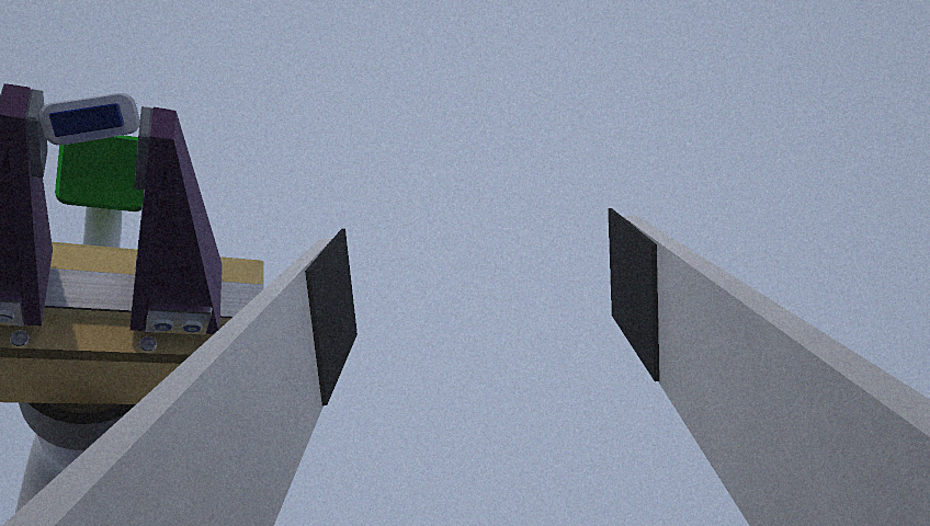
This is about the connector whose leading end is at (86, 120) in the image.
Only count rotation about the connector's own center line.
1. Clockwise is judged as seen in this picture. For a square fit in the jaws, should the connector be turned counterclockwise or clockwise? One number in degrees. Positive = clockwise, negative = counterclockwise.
19
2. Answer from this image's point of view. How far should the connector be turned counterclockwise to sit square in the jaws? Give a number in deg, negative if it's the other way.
-19
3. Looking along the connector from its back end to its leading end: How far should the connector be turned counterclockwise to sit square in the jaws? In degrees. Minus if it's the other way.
19
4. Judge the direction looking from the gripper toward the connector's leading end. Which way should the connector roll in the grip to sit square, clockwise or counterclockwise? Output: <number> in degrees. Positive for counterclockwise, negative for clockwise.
19
